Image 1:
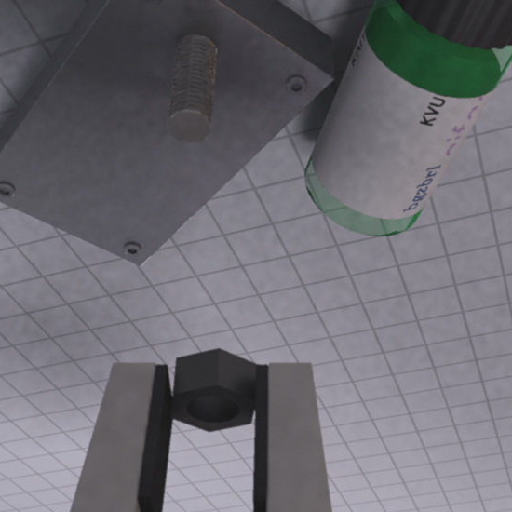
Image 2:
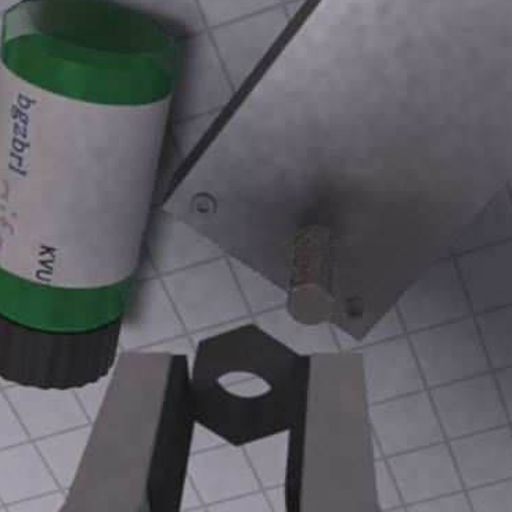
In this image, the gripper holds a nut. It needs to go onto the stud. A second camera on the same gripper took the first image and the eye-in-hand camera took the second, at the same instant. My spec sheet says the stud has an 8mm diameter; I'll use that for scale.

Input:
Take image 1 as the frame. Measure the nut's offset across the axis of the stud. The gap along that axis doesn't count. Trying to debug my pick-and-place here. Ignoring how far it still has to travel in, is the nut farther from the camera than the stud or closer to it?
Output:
Farther
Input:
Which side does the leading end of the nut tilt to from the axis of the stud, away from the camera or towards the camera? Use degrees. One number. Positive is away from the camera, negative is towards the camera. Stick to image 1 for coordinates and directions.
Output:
-0.1
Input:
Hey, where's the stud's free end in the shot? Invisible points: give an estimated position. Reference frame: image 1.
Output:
(189, 127)
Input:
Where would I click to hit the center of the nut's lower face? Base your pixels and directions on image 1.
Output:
(215, 372)
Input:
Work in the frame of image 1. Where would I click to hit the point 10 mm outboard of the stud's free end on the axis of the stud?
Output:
(185, 166)
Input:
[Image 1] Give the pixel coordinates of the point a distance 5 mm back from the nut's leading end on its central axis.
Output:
(213, 399)
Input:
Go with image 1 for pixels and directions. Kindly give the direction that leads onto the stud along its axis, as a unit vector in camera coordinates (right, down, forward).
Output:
[0.00, -0.78, 0.63]
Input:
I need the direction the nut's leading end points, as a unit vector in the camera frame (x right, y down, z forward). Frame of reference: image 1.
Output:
[0.00, -0.78, 0.62]
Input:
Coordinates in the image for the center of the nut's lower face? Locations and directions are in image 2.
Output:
(246, 370)
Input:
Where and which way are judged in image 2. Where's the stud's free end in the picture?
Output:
(309, 306)
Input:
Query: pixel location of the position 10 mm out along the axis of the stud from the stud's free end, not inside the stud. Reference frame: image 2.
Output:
(306, 337)
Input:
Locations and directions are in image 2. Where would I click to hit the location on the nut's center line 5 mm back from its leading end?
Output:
(242, 391)
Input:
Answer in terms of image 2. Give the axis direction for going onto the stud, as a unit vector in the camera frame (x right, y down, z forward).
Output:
[0.00, -0.54, 0.84]
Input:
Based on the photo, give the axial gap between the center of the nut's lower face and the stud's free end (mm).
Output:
42.1 mm
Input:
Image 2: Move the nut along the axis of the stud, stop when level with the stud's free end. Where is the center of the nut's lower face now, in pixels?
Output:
(270, 226)
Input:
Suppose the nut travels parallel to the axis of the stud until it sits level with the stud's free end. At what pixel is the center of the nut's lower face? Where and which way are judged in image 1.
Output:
(225, 185)
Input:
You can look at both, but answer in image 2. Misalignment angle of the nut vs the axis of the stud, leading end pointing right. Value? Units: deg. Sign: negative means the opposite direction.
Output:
0.0
